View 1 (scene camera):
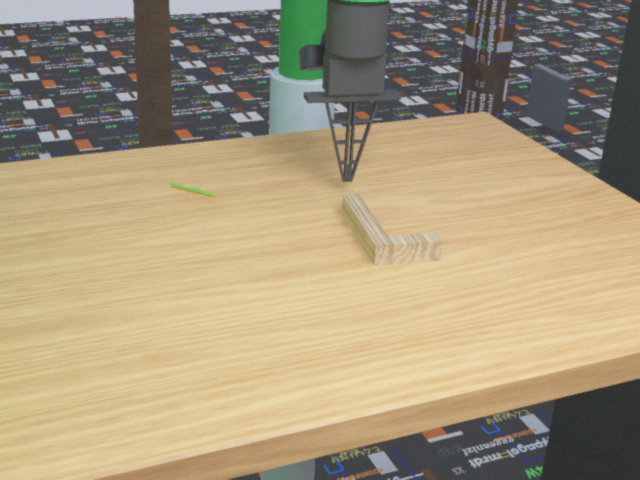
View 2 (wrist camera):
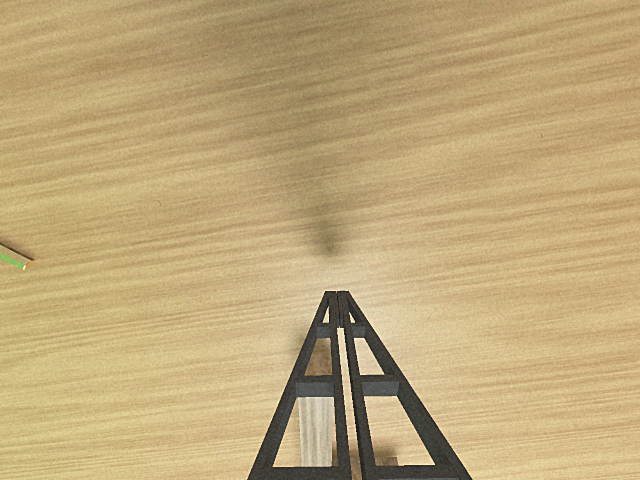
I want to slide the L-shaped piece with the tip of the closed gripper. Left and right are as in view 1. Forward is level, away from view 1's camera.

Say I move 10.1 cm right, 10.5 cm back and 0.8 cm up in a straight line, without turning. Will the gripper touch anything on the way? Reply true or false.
false
